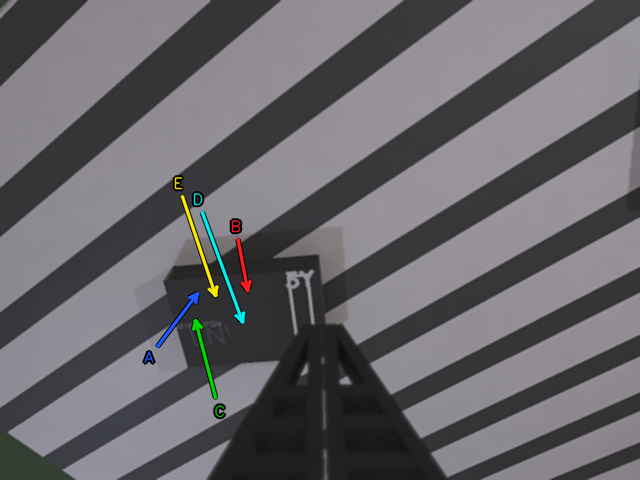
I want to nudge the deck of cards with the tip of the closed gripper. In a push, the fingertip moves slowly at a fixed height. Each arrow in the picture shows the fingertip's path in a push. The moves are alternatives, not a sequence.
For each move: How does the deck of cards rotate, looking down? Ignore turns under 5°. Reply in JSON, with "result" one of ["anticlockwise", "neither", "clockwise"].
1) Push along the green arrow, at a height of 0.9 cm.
{"result": "clockwise"}
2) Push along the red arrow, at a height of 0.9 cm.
{"result": "neither"}
